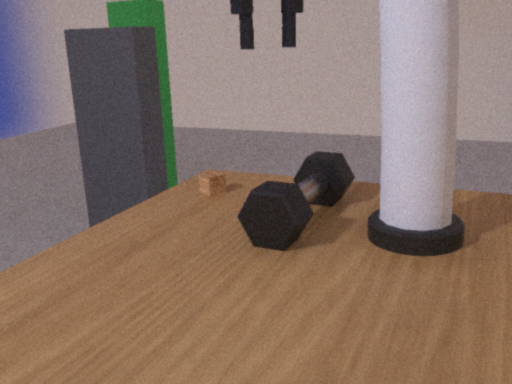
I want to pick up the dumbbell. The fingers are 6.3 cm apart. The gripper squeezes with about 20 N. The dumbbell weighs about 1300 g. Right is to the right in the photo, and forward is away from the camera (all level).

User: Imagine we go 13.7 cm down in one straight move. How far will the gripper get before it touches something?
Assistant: All the way
